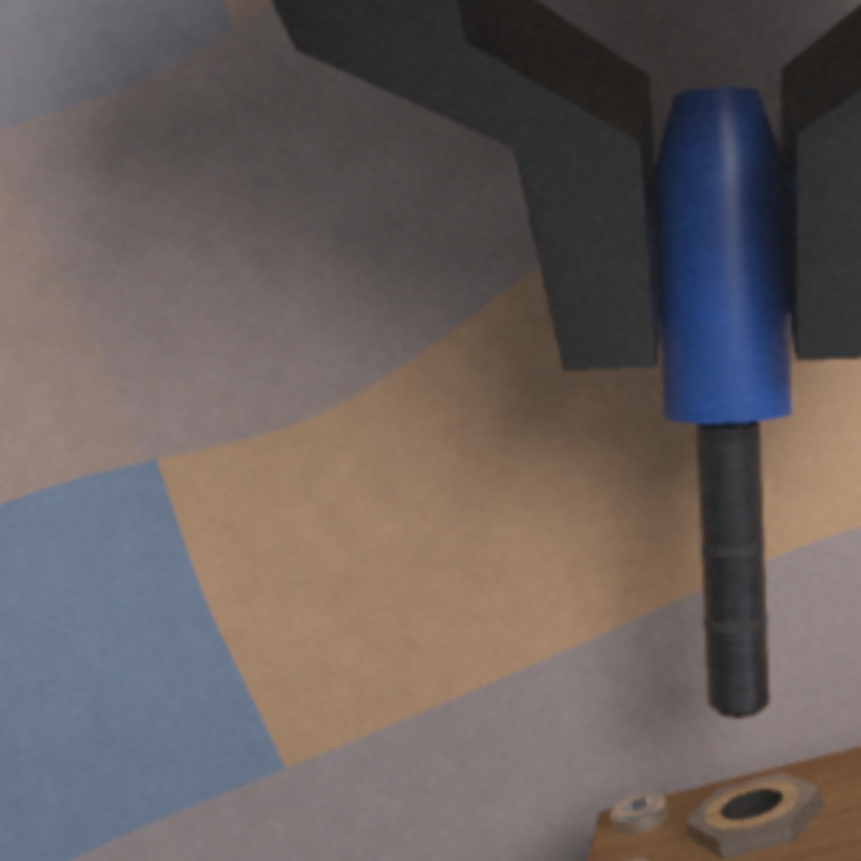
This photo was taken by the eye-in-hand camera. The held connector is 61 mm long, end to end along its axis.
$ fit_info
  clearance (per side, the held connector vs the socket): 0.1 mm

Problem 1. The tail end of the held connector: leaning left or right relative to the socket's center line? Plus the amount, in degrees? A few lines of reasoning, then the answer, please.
Tip at (738, 710)
50 mm back along its center line: (720, 207)
If it were straight, that would be at (599, 227)
The difference has a component of 121.3 px right
At about 10.45 px/mm, that's 121.3 / 10.45 = 11.6 mm
Its tail end leans asin(11.6 / 50) = 13° that way, so its tip points left
So: 13 degrees right
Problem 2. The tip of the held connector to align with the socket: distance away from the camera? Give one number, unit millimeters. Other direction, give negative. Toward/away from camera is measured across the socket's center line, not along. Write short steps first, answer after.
Tip at (738, 710), socket at (751, 804)
Gap along the axis ≈ 8.6 mm
Pushed straight in, it lands at (761, 789)
Its miss has a component of 12.0 px farther from the camera
Scale that way ≈ 4.08 px/mm
Offset = 12.0 / 4.08 = 2.9 mm
So: -2.9
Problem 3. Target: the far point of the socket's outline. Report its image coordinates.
(748, 791)
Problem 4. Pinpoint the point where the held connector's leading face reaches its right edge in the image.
(760, 709)
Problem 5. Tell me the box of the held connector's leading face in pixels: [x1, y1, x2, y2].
[717, 703, 760, 718]
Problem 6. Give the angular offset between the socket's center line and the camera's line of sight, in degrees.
67
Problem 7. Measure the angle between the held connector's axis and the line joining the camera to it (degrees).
70
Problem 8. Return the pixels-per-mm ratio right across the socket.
10.1
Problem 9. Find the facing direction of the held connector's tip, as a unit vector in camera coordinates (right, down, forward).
[0.04, 0.99, 0.14]
